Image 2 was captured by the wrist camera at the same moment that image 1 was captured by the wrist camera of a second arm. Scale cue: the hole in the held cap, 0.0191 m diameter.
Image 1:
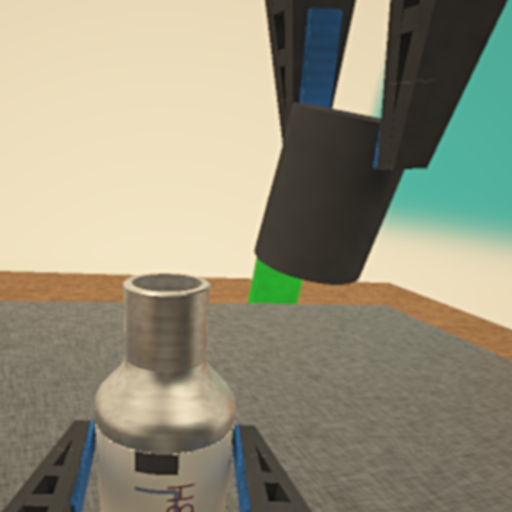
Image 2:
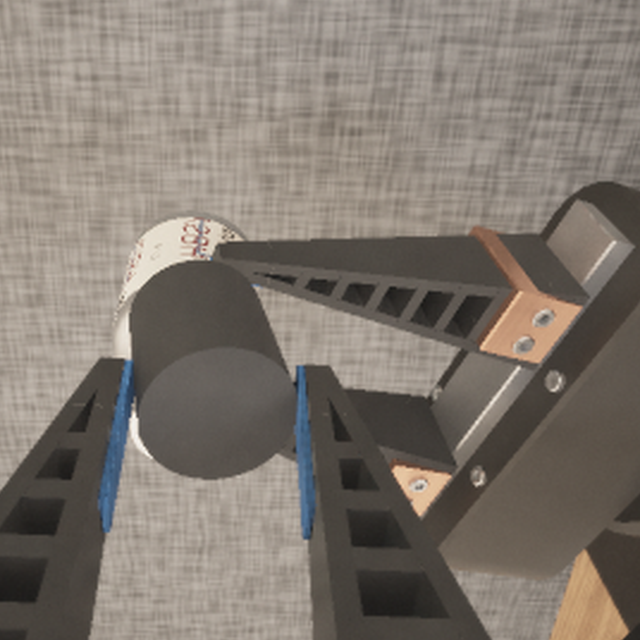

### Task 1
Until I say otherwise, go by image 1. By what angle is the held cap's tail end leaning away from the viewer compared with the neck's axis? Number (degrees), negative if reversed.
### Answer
-6.6
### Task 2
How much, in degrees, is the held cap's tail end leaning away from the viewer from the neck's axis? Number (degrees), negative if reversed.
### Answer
-6.6
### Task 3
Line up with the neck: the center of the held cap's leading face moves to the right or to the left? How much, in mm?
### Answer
27.8 mm left
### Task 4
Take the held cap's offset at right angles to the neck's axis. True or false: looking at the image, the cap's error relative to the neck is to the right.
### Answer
True
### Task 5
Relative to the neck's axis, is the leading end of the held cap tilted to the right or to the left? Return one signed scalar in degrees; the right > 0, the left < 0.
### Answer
-9.3
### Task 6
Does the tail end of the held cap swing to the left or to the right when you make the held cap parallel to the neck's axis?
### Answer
left
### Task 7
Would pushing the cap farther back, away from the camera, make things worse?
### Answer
Yes
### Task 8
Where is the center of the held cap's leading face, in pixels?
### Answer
[305, 263]
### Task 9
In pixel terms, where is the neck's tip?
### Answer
[166, 282]
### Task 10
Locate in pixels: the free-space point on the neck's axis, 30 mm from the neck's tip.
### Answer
[169, 109]
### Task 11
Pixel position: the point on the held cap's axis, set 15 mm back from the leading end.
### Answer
[331, 187]
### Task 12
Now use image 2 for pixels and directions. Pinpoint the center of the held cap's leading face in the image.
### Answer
[195, 319]
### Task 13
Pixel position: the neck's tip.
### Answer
[174, 432]
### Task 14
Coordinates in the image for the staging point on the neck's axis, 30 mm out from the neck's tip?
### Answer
[159, 563]
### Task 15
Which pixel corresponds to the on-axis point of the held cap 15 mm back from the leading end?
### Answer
[207, 368]
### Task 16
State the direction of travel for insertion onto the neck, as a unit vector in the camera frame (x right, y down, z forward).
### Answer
[0.03, -0.56, 0.83]
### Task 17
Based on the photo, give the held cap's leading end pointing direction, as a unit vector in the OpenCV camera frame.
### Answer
[-0.15, -0.48, 0.86]
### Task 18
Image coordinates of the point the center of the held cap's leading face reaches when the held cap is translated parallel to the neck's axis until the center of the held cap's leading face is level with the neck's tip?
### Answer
[196, 308]
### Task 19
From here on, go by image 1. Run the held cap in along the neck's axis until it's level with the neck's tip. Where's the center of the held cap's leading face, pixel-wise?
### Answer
[303, 278]
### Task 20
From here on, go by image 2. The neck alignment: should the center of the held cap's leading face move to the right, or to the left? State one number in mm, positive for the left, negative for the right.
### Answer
1.6
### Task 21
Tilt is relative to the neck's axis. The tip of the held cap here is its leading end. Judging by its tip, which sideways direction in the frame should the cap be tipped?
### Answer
Right
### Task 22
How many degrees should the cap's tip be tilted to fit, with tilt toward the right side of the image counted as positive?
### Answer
9.4°
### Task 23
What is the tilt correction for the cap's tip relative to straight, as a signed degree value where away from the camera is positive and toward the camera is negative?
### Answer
-6.4°
